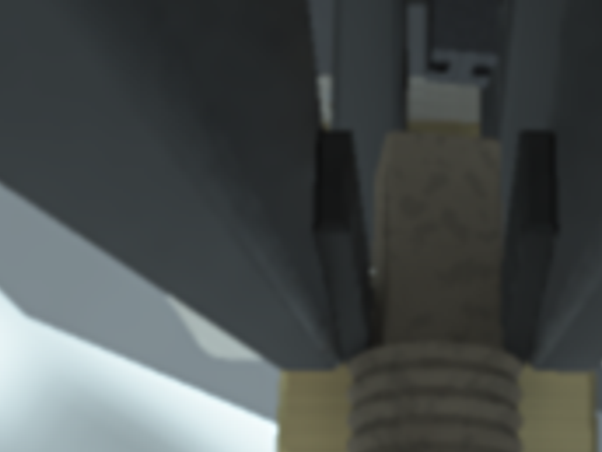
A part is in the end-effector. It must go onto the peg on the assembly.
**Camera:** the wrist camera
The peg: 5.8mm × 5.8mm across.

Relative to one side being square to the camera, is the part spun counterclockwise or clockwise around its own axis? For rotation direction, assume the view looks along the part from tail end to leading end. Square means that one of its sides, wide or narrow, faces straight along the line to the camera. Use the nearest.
Clockwise
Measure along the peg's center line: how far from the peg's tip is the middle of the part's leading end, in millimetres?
9.6 mm
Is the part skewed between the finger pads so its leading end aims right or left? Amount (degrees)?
0 degrees
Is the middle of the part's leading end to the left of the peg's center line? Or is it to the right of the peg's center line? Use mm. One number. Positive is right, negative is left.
-2.3
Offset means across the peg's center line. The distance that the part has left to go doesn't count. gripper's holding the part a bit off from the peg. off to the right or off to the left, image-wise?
to the left
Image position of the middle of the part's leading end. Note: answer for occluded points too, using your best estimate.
(435, 158)
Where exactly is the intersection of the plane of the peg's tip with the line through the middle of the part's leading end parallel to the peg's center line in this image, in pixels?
(435, 69)
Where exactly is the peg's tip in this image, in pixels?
(460, 69)
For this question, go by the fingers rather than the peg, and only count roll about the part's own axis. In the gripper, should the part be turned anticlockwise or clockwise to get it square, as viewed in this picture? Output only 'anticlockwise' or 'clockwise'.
anticlockwise
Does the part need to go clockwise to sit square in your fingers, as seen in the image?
No
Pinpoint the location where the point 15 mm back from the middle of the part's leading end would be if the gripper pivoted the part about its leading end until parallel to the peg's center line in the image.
(435, 314)
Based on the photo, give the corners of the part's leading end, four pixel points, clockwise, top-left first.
(387, 128), (501, 137), (479, 187), (374, 179)
